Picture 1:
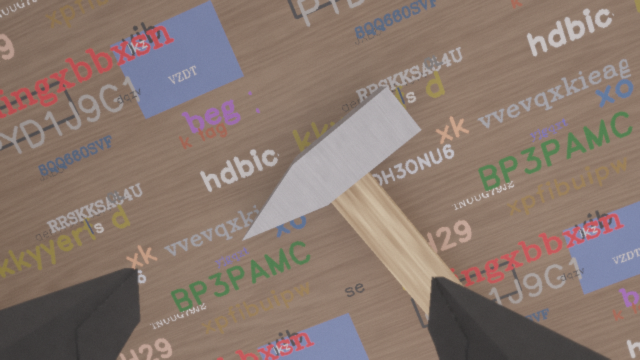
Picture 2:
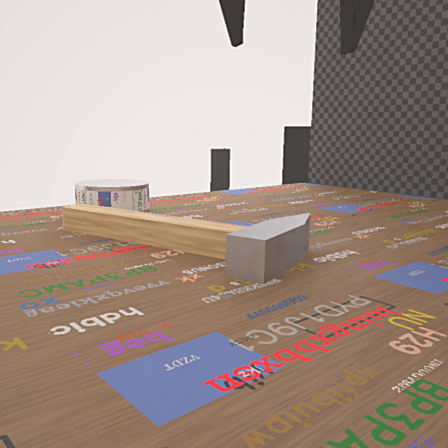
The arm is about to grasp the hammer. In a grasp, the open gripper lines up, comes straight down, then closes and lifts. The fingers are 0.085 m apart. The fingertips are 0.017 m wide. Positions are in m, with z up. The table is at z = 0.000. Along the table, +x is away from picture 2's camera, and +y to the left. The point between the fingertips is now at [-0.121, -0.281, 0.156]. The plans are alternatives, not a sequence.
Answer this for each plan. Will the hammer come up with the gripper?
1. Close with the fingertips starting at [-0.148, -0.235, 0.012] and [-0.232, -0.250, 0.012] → No
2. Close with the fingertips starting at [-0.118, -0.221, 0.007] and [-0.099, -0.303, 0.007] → No
